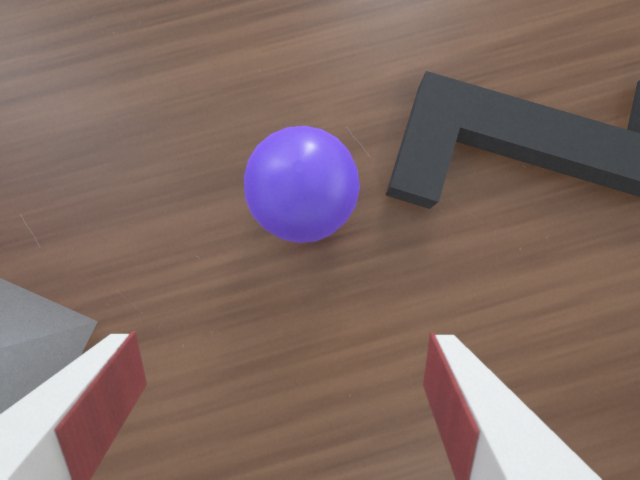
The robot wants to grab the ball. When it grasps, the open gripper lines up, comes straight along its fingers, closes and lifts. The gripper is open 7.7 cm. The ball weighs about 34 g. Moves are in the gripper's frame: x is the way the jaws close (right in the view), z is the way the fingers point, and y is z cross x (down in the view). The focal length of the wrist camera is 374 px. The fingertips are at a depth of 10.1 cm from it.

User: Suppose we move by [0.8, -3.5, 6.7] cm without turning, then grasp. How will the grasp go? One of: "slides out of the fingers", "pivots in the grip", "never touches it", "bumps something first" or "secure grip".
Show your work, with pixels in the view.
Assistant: Open fingertips: [220, 178] and [411, 179]
Their height above the table: 3.0 cm
Way in: clear.
The fingers overlap it by 1.9 cm from their tips.
Width at the pads: 4.5 cm
Once gripped, the pads press on it about 15° from head-on.
Weight: about 34 g
Center of mass: [301, 185]
The pads can hold that.
Answer: secure grip

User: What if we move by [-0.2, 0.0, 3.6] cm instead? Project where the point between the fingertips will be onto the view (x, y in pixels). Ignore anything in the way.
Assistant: [287, 293]

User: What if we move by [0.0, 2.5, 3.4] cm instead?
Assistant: [294, 354]

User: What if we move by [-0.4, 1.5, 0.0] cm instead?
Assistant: [272, 400]

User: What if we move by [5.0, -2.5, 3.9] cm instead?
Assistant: [439, 223]

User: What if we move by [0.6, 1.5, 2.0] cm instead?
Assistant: [310, 355]

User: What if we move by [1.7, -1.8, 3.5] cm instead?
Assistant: [341, 247]

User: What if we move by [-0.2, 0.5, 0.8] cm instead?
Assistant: [281, 355]
